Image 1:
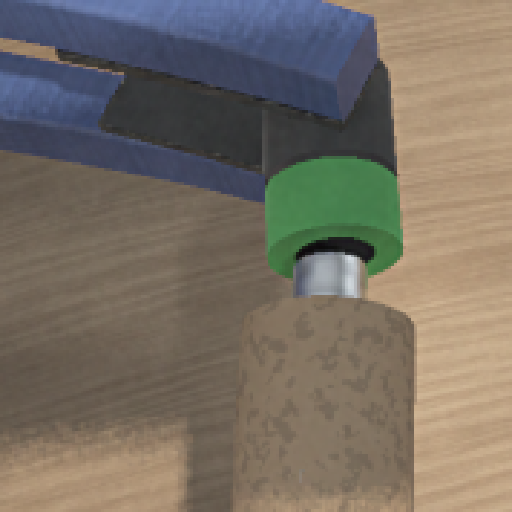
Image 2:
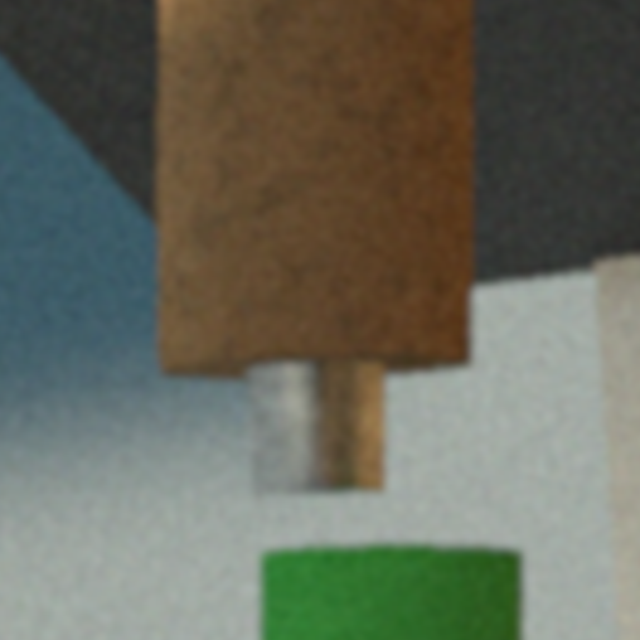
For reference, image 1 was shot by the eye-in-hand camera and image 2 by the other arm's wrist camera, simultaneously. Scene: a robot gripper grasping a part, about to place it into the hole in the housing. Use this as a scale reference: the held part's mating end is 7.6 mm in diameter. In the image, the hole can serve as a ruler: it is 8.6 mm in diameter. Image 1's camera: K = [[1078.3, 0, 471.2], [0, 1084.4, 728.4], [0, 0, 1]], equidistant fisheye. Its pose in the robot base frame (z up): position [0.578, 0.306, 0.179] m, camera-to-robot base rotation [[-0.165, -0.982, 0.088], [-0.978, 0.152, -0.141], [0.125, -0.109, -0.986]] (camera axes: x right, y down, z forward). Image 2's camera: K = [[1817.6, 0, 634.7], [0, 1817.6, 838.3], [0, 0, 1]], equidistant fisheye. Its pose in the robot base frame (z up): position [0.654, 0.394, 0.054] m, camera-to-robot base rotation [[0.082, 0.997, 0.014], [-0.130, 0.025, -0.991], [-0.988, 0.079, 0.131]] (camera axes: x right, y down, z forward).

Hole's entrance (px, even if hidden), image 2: (391, 553)

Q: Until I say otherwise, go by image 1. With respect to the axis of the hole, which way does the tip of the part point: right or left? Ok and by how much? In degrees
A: 5 deg right
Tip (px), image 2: (318, 493)
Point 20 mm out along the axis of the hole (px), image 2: (395, 200)
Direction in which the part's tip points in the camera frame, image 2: [0.01, 0.98, 0.18]
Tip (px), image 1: (330, 267)
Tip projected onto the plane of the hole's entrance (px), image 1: (329, 238)

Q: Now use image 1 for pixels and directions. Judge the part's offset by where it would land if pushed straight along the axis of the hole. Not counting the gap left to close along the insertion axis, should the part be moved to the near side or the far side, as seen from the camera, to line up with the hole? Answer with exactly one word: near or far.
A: far

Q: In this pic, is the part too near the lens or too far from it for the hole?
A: Too near
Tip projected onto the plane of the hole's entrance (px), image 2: (318, 554)
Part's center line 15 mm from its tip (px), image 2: (315, 225)
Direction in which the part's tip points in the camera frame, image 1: [0.00, -1.00, 0.02]
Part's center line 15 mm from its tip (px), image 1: (325, 405)
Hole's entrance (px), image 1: (335, 255)
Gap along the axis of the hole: 3.4 mm

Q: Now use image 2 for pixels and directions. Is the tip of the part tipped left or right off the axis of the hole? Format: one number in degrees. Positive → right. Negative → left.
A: 1

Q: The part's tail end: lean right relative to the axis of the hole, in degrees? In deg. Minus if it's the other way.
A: -1
